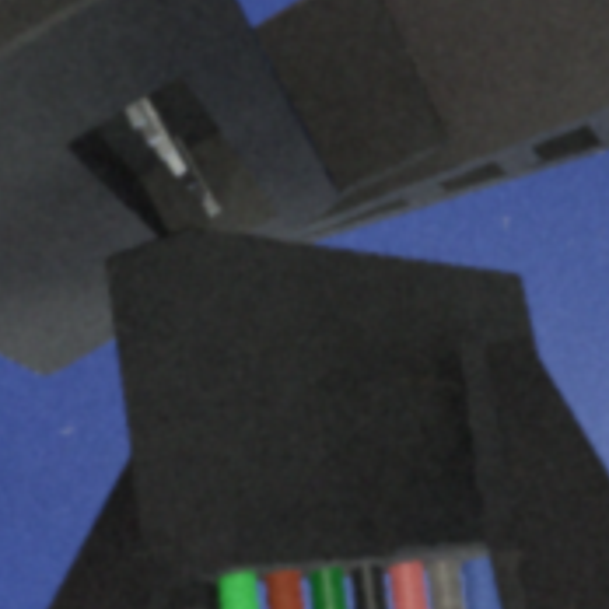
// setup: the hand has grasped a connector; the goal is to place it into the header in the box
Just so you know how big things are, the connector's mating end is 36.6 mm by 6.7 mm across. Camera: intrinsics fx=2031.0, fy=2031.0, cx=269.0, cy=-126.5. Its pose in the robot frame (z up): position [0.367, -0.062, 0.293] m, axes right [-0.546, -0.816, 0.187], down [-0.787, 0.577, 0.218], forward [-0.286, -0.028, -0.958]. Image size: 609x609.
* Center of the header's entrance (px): [185, 184]
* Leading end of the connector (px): [331, 264]
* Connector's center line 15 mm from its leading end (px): [374, 502]
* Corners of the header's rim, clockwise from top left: [63, 145], [181, 75], [278, 214], [188, 267]
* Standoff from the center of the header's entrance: 7.3 mm
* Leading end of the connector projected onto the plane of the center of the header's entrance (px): [276, 169]
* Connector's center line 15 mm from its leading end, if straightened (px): [452, 473]
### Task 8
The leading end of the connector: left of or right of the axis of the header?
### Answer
Right
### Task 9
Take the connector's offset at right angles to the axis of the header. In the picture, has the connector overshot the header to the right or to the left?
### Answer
It has overshot to the right.
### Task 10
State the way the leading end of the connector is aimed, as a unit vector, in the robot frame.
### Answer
[0.69, -0.40, -0.61]
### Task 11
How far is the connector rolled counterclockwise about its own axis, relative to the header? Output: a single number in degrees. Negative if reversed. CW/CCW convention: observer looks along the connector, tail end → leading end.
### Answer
29
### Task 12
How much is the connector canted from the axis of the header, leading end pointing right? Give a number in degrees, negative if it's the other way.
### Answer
20
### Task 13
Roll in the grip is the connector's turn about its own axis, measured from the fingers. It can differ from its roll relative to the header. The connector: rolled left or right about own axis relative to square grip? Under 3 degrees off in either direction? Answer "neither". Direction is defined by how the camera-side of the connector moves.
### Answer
Left
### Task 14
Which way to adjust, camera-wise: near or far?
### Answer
Near.
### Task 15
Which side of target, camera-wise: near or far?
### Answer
Far.
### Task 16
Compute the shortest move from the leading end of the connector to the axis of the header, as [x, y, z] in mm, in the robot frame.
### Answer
[5.4, 4.8, 6.3]
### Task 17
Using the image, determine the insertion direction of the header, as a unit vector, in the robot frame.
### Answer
[0.78, -0.07, -0.63]
